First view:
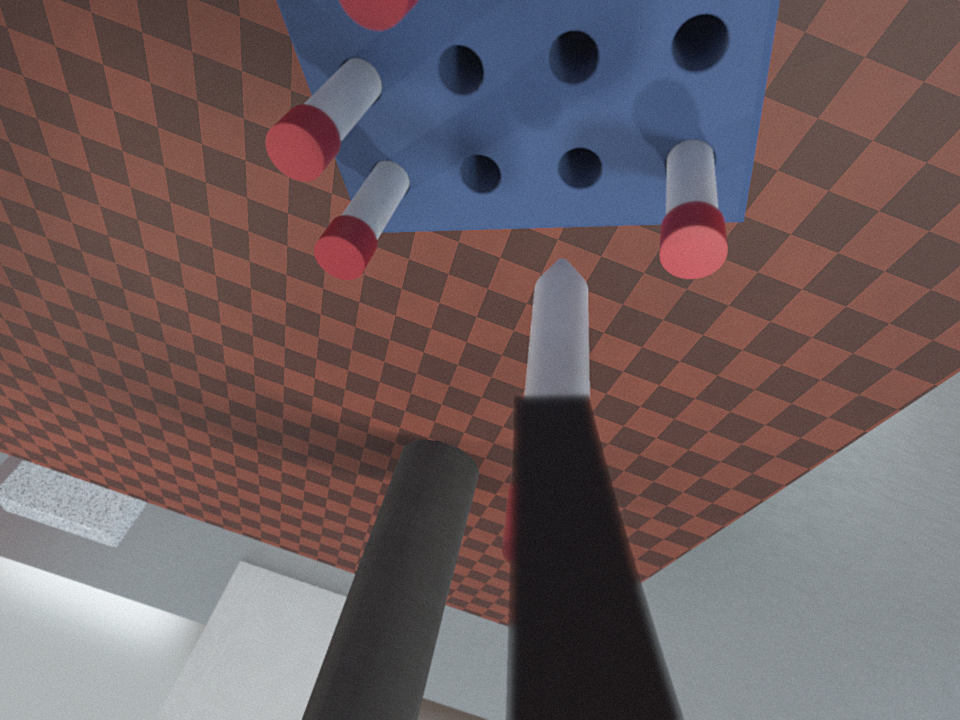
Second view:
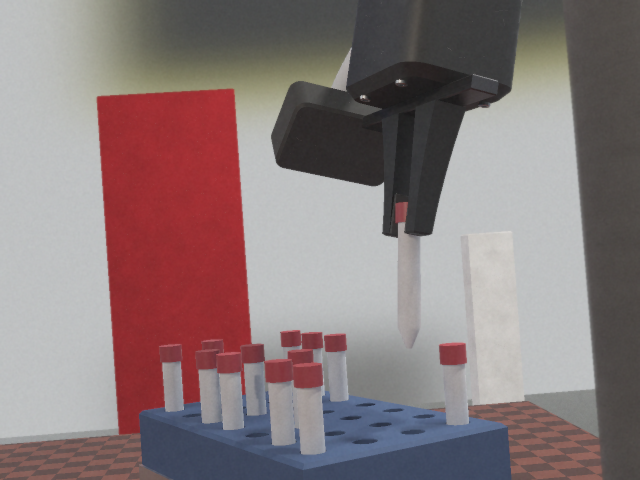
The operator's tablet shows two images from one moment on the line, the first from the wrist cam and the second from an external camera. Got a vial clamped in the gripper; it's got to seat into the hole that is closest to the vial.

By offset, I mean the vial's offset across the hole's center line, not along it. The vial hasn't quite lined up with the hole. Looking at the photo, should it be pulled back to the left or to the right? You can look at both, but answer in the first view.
It should be pulled back to the left.
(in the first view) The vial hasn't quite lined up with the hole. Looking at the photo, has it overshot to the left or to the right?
It has overshot to the right.
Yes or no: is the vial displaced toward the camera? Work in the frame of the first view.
No
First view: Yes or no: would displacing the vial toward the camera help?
Yes
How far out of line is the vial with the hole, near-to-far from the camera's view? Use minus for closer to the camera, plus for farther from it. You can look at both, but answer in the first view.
+1.0 mm
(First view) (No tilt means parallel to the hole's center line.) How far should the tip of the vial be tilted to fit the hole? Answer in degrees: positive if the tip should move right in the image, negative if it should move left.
+5.6°
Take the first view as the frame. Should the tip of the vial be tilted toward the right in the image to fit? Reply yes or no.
yes
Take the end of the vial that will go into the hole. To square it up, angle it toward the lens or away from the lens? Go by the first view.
Toward the lens
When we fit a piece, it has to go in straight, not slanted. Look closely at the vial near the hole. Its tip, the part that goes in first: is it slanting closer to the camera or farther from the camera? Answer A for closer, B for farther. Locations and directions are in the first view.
B
